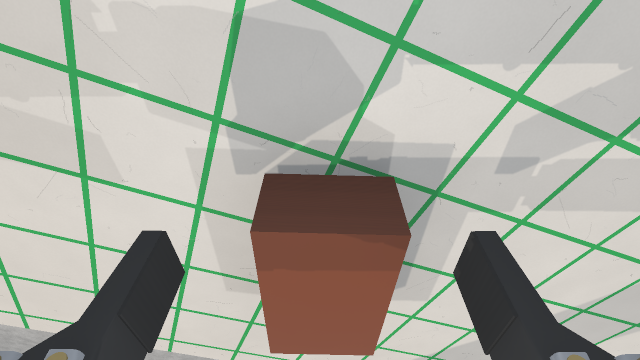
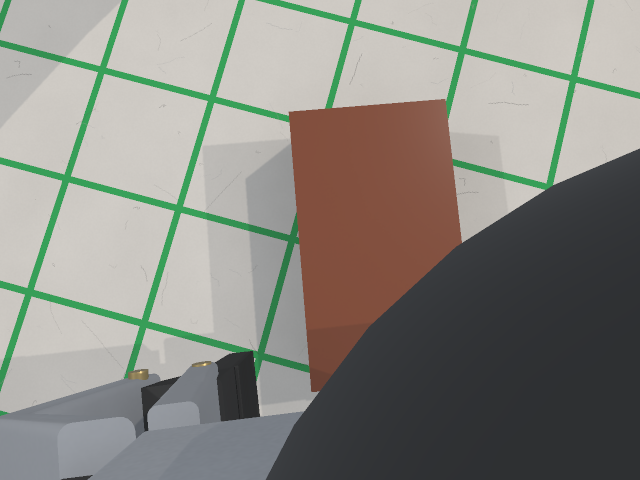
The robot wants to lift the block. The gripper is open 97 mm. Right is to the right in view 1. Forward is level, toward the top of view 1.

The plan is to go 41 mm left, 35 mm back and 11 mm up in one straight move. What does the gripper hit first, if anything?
Nothing
